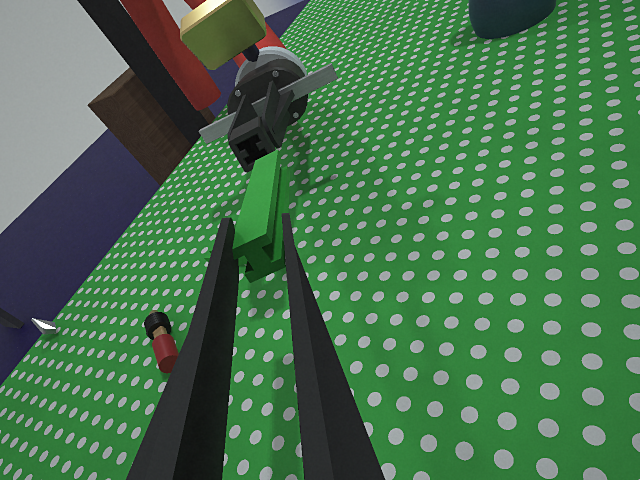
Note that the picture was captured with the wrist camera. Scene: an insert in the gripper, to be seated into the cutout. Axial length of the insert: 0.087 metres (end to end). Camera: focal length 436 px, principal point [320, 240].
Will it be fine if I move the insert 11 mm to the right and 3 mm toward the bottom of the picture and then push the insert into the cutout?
No. That move goes the wrong way. Swing the insert's tail end 4° to the right, pivoting on its leading end. Shift the insert 11 mm to the left and 3 mm toward the bottom of the picture. Then guide it straight in.
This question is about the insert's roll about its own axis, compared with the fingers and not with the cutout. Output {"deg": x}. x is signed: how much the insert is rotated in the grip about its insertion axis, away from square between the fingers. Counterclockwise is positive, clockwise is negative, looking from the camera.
{"deg": 24}
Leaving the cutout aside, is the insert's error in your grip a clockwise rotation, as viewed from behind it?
No
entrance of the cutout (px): [252, 150]
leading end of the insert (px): [272, 166]
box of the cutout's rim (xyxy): [237, 135, 266, 164]
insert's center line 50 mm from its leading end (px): [266, 207]
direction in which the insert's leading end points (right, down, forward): [-0.05, -0.45, 0.89]
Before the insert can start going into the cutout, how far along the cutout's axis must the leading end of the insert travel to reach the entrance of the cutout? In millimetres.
Unclear from nearly end-on: roughly 25 to 51 mm. A look from the side would help.
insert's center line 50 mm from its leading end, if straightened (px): [275, 207]
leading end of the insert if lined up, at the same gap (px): [250, 174]
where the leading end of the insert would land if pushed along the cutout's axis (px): [271, 143]
